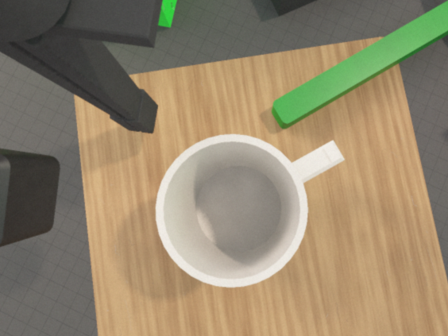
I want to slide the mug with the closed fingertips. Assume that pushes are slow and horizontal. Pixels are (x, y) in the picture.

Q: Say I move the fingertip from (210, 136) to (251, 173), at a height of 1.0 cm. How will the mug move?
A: It slides, and turns clockwise by about 25° (seen from above).
